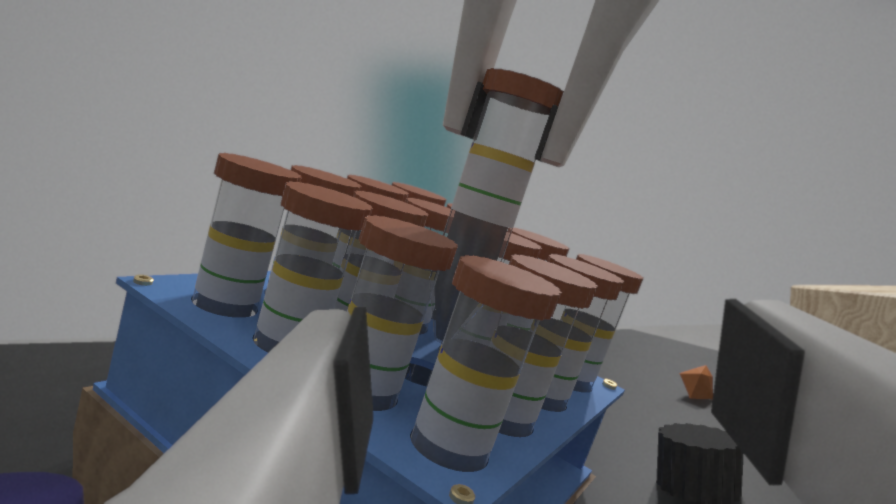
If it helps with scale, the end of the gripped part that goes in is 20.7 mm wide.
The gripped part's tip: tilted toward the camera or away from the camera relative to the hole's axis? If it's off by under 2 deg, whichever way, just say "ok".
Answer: Toward
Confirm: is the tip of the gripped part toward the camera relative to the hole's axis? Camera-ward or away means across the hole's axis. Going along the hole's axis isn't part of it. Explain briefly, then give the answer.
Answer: Tip at (441, 341), hole at (420, 371)
Gap along the axis ≈ 11.3 mm
Pushed straight in, it lands at (431, 372)
Its miss has a component of 2.8 px away from the camera
Scale that way ≈ 1.16 px/mm
Offset = 2.8 / 1.16 = 2.4 mm
Answer: No
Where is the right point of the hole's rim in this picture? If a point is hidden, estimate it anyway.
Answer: (451, 381)
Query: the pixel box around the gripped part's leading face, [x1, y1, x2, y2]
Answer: [434, 338, 449, 344]
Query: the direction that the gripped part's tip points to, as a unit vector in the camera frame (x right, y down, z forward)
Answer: [-0.30, 0.94, 0.14]
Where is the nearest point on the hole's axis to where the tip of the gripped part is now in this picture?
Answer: (431, 340)
